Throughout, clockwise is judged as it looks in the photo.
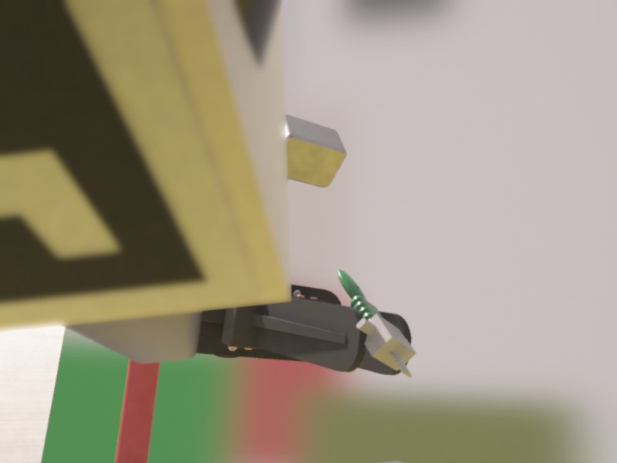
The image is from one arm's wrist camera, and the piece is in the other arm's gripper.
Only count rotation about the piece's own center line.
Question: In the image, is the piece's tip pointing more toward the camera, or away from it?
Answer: Toward
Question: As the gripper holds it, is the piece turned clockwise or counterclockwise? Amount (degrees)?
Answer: Clockwise, 23.7 degrees
